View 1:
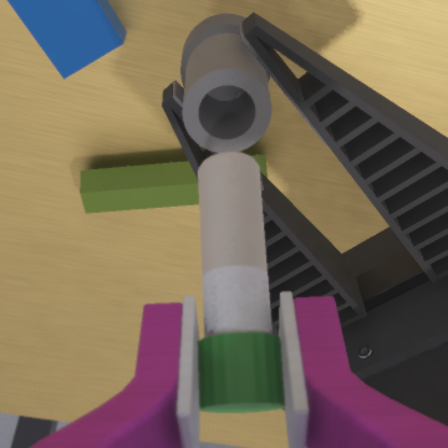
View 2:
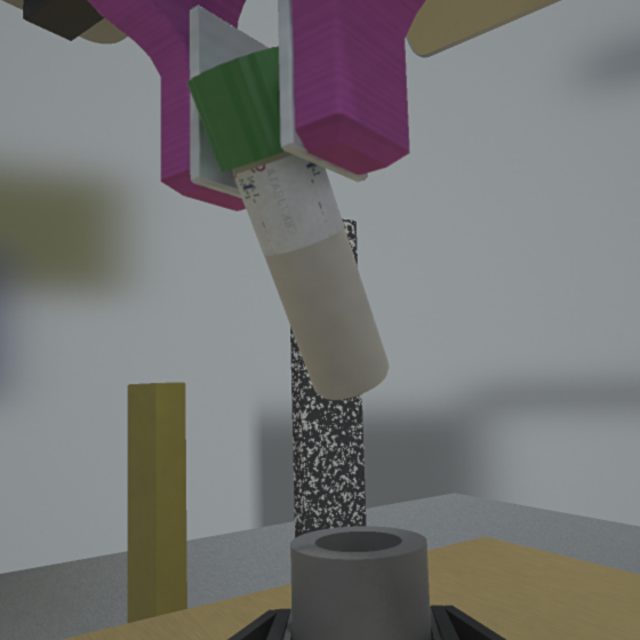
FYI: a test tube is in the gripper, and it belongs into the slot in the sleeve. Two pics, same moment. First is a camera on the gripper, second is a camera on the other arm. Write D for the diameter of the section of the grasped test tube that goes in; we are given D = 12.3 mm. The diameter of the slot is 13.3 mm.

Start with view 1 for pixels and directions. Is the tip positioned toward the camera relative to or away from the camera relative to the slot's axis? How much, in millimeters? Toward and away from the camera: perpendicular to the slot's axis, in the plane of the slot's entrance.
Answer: 0 mm
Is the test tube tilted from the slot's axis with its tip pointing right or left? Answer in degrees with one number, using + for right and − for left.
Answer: -1
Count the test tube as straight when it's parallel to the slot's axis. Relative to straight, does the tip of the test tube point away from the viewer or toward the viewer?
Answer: toward
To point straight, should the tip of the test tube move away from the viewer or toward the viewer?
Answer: away
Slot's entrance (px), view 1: (226, 113)
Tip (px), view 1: (228, 166)
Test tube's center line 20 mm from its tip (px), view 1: (233, 259)
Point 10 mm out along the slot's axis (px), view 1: (227, 133)
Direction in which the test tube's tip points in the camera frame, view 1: [-0.03, -0.95, 0.30]
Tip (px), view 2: (353, 381)
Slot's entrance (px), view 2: (358, 541)
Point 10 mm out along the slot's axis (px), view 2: (356, 473)
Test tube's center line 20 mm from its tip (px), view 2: (311, 262)
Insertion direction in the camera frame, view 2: [0.03, 0.99, -0.11]
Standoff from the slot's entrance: 24 mm
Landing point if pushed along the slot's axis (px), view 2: (358, 540)
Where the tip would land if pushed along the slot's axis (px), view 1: (226, 112)
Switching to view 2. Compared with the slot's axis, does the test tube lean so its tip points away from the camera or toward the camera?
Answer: Away
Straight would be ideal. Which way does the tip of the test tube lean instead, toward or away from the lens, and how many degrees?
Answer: Away from the lens, 25°
